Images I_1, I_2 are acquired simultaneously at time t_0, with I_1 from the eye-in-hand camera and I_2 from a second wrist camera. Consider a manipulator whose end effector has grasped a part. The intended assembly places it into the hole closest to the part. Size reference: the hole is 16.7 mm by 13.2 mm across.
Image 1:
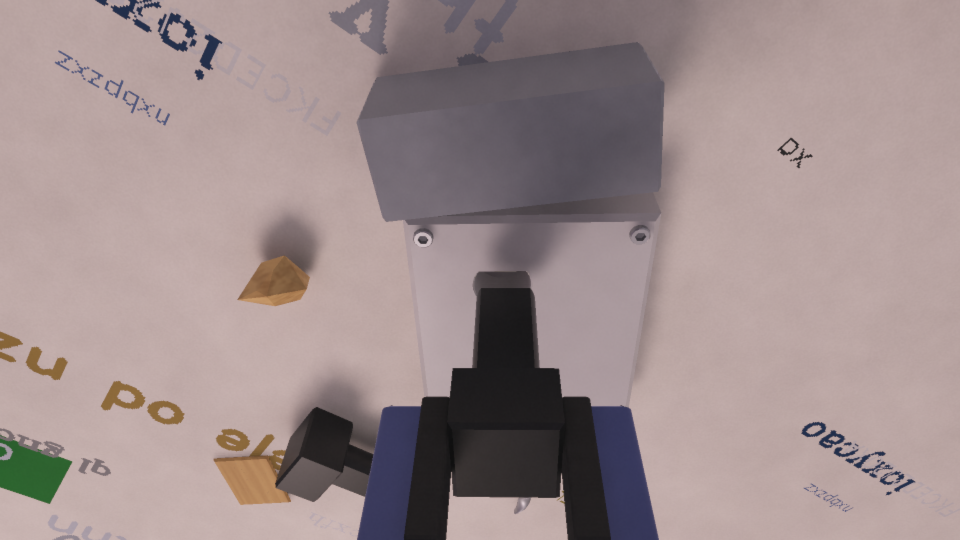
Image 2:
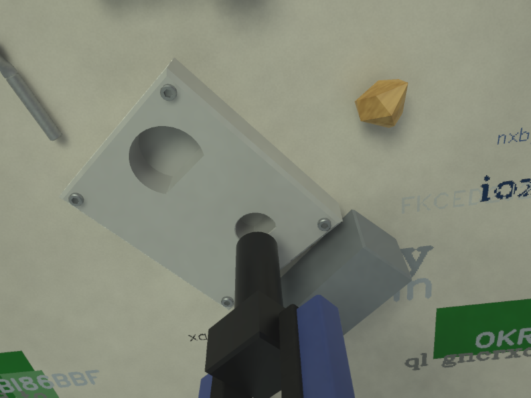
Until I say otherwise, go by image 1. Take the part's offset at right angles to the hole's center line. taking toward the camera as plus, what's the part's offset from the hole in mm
+2 mm

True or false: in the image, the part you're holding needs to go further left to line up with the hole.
True

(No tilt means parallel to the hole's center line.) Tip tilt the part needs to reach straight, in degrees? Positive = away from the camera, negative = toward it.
-2.8°

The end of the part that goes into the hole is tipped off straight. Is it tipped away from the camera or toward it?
away
